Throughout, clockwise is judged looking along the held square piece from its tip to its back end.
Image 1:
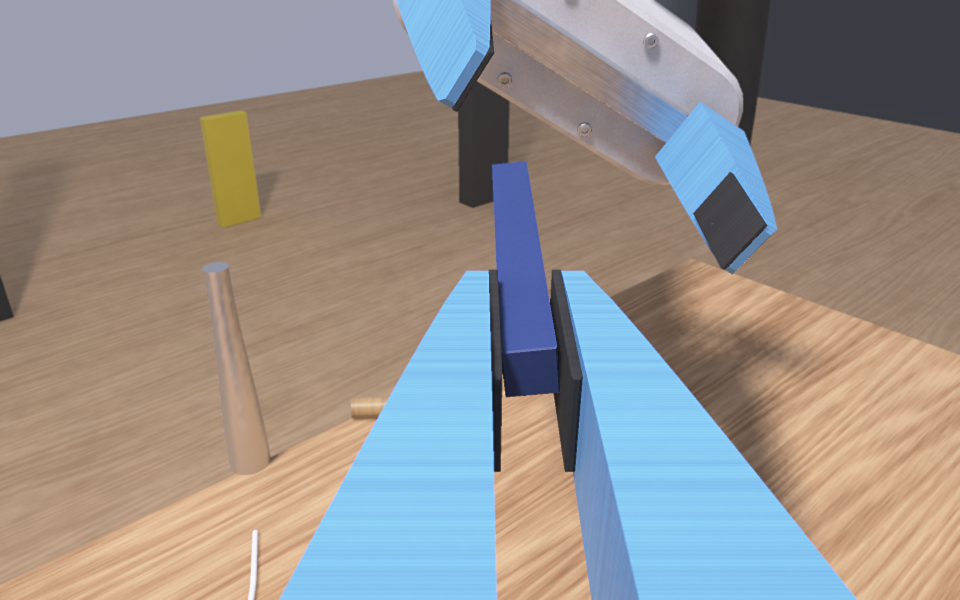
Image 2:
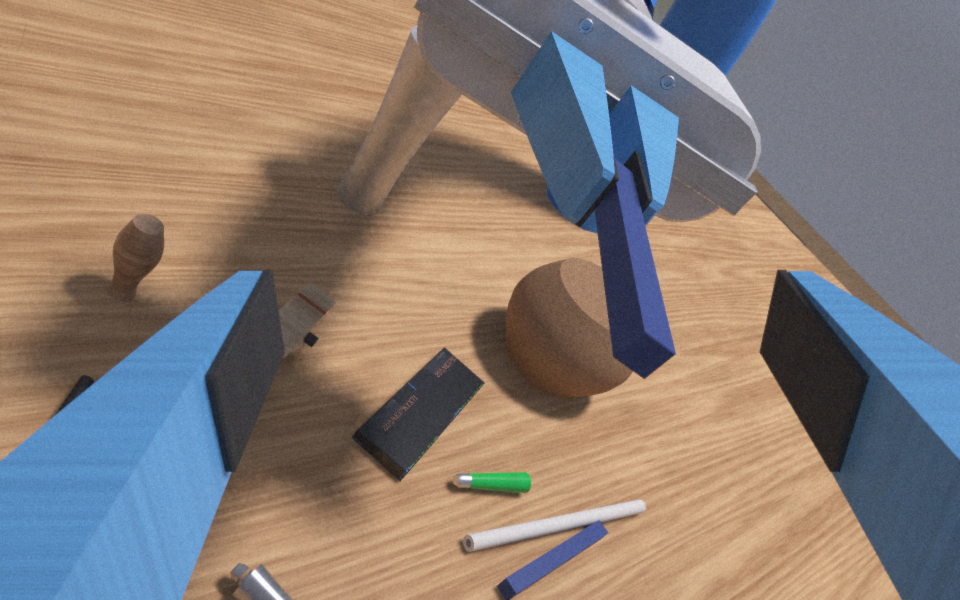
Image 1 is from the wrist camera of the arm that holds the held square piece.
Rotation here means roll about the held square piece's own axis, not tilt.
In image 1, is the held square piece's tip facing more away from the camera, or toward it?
Away
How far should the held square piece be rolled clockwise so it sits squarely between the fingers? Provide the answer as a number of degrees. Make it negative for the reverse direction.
-6
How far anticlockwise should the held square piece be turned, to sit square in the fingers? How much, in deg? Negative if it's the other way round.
6
